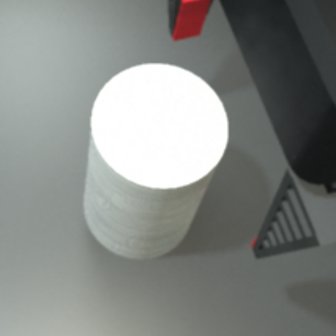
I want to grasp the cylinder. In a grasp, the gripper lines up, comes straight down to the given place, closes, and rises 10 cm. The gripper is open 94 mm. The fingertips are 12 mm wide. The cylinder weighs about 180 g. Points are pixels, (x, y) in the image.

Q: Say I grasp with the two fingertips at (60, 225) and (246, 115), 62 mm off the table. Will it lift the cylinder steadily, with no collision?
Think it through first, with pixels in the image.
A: Way in: clear.
The fingers overlap it by 32 mm from their tips.
Width at the pads: 51 mm
Once gripped, the pads press on it head-on.
Weight: about 180 g
Center of mass: (147, 169), 6 mm horizontally from the middle of where it's gripped
The pads can hold that.
Answer: Yes
